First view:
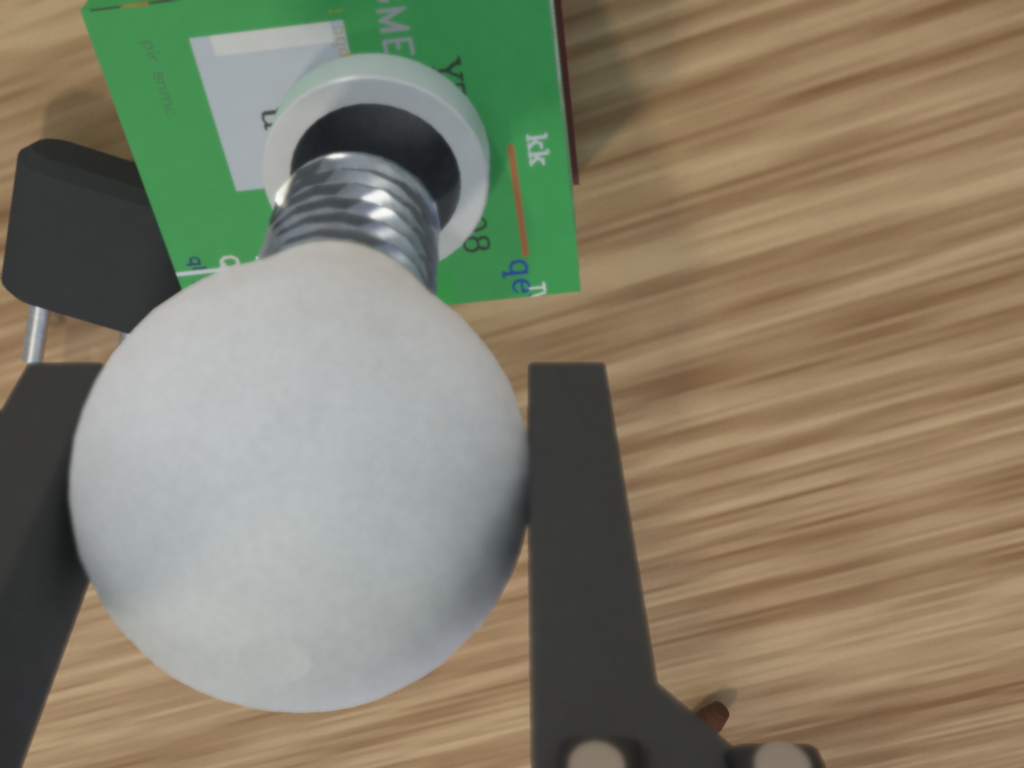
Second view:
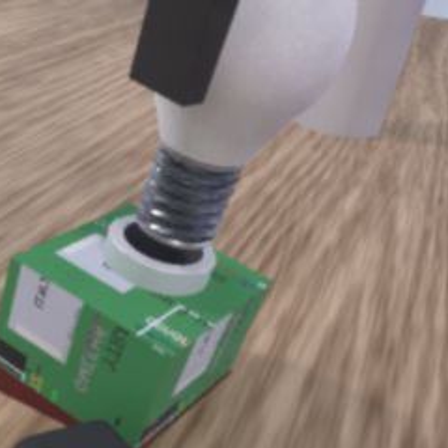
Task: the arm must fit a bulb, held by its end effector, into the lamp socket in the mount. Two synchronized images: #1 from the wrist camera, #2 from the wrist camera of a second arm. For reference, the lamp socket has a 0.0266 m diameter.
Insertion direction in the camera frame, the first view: [0.00, -0.63, 0.77]
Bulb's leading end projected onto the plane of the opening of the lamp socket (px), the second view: [166, 249]
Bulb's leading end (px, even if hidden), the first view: [357, 223]
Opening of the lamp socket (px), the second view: [163, 242]
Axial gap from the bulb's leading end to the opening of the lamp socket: 7 mm
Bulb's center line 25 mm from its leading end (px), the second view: [203, 149]
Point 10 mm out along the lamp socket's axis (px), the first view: [369, 215]

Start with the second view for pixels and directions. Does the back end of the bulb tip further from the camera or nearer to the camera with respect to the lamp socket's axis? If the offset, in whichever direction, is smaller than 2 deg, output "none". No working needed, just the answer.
none

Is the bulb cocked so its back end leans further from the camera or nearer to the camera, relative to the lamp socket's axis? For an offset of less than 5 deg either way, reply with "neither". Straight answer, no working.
neither

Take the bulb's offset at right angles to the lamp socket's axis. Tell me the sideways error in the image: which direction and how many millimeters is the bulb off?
Right, 2 mm

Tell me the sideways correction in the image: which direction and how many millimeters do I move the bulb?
Left, 2 mm
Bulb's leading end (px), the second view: [174, 229]
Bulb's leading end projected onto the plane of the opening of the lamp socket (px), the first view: [362, 200]

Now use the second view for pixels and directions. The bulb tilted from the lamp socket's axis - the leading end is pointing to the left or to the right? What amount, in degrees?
0 deg
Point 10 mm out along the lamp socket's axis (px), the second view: [174, 213]

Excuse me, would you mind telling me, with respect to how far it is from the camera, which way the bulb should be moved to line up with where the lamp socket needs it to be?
Farther from the camera

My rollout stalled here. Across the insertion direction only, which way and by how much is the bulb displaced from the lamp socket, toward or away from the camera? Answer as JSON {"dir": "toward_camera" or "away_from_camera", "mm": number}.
{"dir": "toward_camera", "mm": 4}
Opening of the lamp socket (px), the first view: [375, 182]

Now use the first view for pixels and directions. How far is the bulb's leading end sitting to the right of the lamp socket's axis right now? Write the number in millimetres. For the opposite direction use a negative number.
-2

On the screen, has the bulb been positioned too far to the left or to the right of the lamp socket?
It has been positioned too far to the left.
